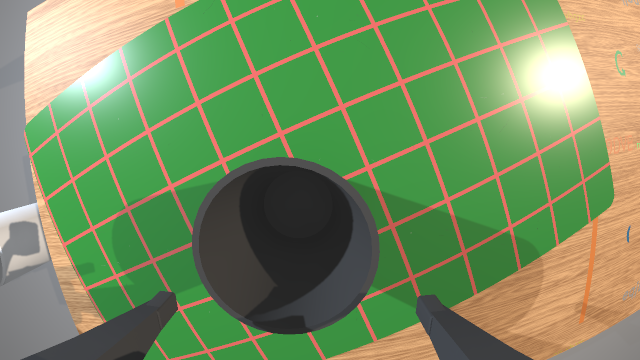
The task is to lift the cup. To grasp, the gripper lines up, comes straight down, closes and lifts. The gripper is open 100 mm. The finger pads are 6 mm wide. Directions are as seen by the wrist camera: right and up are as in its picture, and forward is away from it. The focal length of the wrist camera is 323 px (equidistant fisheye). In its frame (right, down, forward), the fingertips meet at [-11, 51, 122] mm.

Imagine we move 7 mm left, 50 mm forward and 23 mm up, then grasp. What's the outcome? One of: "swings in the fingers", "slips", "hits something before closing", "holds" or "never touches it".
holds

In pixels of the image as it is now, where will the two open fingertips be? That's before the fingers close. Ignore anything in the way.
[199, 231] and [380, 232]

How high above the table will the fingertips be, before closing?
83 mm

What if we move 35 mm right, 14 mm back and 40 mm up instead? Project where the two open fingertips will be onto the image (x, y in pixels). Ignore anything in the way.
[244, 214] and [514, 209]

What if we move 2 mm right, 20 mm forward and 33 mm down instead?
[204, 346] and [403, 348]

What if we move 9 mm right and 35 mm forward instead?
[220, 279] and [413, 279]

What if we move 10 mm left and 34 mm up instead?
[150, 221] and [395, 224]

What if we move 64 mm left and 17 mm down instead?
[74, 313] and [260, 342]

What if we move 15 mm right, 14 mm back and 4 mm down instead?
[200, 326] and [462, 322]

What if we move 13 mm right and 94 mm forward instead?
[251, 254] and [395, 253]
